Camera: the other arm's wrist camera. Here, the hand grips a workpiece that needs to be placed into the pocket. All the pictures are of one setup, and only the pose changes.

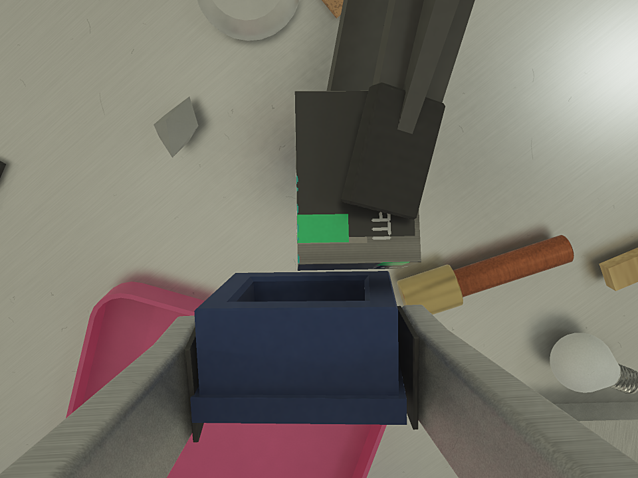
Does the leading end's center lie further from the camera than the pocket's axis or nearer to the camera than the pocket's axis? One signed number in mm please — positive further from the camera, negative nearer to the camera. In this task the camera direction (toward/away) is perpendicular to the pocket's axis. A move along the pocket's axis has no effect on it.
-2.0
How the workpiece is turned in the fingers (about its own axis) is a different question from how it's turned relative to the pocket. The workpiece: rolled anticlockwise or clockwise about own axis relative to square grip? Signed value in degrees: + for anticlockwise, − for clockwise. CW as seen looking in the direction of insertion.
-15
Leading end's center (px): [354, 266]
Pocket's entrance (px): [303, 287]

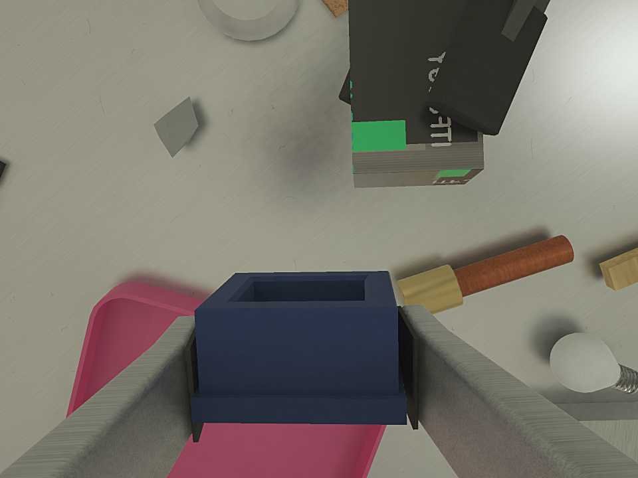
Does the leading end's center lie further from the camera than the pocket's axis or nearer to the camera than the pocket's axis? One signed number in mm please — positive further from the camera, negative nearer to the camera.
-3.2
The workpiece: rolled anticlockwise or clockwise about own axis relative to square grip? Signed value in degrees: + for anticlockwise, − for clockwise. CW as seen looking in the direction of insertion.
-30
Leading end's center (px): [413, 179]
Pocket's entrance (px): [303, 287]
